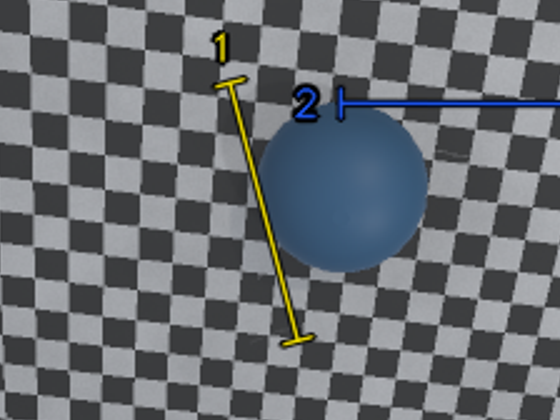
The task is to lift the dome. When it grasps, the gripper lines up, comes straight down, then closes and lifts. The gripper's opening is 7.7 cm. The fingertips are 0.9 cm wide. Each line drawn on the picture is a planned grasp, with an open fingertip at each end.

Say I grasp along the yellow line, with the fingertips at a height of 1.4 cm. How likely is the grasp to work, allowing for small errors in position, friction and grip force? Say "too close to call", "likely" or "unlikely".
unlikely
